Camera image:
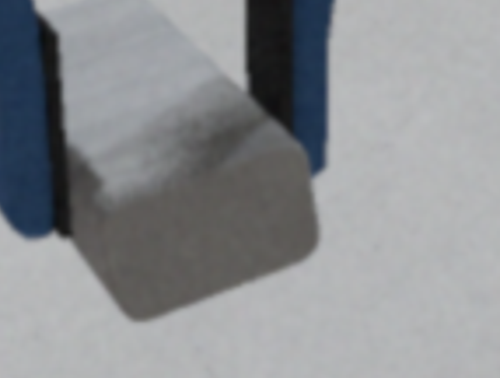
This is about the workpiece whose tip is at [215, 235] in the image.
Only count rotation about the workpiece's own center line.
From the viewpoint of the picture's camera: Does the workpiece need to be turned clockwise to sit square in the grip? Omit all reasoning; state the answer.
yes
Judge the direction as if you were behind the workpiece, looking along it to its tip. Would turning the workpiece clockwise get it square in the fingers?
no
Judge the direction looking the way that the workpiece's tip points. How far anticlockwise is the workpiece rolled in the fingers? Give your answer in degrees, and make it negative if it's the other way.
-9.6
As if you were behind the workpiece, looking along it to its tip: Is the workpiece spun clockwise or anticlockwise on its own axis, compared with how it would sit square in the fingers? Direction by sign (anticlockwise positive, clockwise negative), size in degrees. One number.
-9.6
